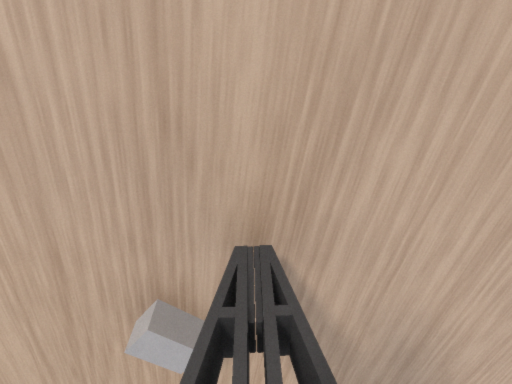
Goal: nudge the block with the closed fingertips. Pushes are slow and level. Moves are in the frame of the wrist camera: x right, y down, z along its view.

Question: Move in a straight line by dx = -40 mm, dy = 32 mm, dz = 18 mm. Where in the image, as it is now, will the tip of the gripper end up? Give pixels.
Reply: [162, 324]

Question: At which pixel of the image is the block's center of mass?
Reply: [169, 337]

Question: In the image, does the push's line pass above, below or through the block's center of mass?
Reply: Above it

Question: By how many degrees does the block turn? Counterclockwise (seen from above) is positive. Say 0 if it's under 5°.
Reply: 41
